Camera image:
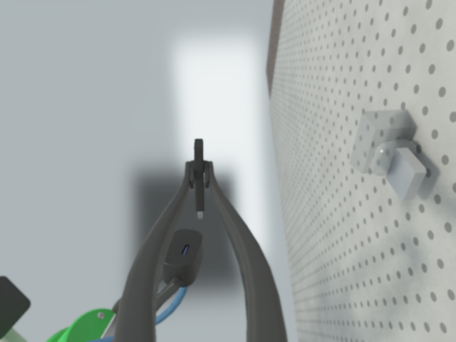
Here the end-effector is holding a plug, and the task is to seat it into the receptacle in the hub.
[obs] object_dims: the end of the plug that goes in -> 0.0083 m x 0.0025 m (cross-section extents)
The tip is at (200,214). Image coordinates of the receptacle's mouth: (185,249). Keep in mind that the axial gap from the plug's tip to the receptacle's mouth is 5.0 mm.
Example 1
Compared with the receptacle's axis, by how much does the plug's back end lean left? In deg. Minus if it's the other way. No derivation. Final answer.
0

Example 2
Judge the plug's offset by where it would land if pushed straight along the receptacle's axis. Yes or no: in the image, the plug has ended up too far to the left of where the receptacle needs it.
No

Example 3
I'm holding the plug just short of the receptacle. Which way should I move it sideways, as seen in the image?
Left.

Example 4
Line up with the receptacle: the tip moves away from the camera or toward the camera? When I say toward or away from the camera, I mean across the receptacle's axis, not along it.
toward

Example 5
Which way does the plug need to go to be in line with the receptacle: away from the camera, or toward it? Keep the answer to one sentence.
It needs to go toward the camera.

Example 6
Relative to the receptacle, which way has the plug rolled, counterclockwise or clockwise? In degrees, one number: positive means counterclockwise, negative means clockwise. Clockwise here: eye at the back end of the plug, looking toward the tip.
15

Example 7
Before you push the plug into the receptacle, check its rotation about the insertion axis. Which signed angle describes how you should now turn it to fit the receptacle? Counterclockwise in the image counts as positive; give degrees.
-15°

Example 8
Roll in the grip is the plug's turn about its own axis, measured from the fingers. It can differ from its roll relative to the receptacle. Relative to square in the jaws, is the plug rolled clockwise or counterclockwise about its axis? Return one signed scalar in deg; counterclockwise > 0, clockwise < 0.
-2
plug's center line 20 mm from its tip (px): (199,187)
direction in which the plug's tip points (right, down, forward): [-0.02, 0.88, 0.47]
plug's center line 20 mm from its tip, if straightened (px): (199,187)
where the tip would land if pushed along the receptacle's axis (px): (200,221)
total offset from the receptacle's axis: 26.4 mm
